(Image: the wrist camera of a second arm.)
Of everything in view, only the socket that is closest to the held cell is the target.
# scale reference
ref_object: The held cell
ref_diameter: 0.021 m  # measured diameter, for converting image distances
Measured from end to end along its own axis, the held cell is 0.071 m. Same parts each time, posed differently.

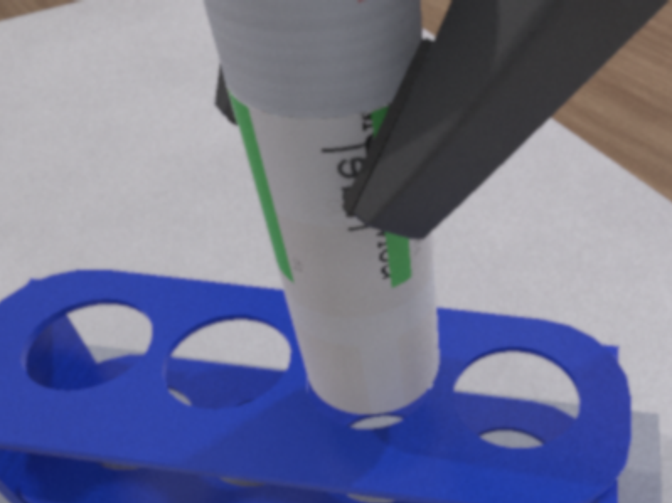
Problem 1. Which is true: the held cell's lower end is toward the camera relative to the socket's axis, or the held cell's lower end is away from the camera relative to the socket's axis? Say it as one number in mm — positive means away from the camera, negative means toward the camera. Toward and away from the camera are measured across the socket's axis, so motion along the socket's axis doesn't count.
-4
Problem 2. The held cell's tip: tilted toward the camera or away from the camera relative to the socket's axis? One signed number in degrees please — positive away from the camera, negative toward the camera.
-1
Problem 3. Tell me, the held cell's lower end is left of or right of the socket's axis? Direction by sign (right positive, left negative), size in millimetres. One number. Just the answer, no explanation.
1

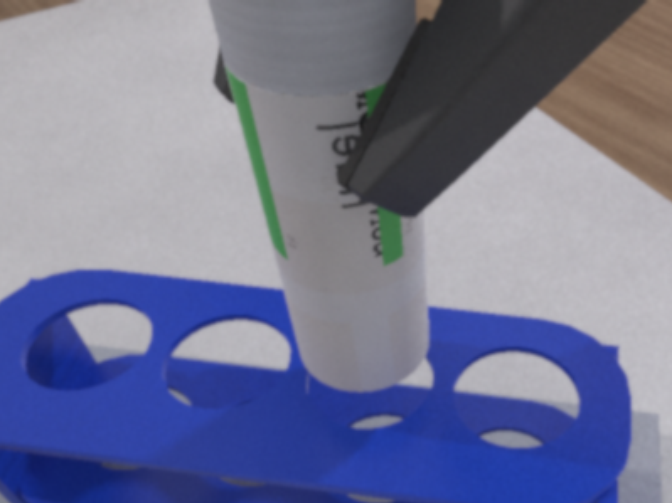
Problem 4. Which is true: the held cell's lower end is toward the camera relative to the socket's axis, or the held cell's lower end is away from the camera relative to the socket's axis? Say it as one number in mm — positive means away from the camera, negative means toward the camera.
0
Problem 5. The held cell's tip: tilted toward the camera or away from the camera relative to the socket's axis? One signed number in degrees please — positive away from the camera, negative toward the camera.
0
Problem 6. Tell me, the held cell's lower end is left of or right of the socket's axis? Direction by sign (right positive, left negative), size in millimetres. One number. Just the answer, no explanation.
0

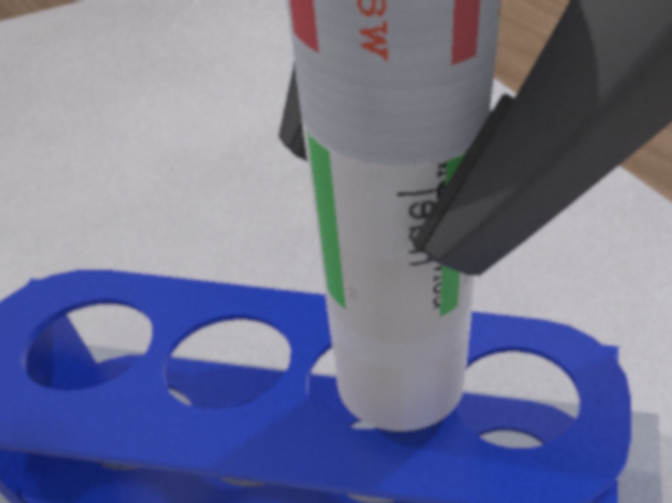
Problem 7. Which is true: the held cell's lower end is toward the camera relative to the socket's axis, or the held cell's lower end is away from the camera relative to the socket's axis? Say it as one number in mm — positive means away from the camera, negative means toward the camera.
-5
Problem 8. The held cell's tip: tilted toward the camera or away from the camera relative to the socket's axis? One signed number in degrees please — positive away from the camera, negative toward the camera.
0
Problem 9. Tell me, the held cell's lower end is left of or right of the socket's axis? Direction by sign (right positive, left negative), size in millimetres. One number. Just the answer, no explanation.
5

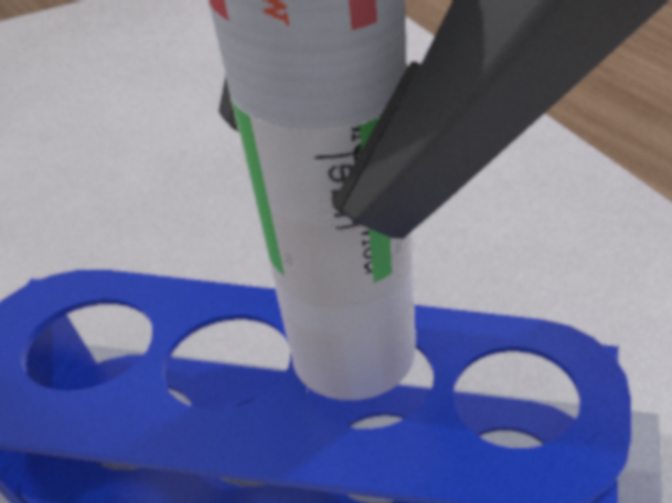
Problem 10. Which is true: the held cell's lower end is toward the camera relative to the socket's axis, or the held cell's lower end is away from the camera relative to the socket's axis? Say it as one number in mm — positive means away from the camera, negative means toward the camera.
3
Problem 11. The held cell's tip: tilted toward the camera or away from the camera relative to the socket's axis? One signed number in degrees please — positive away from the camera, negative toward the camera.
-1
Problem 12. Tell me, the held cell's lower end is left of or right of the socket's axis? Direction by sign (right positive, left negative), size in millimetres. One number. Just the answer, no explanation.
-2

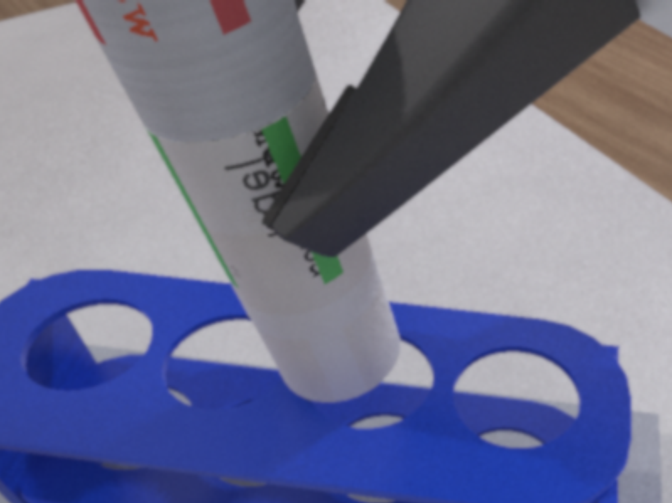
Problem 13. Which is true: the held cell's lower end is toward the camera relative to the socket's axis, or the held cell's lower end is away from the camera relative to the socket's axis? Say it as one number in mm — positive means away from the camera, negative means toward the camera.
4
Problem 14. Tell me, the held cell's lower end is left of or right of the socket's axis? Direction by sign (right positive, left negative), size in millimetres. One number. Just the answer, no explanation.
-4
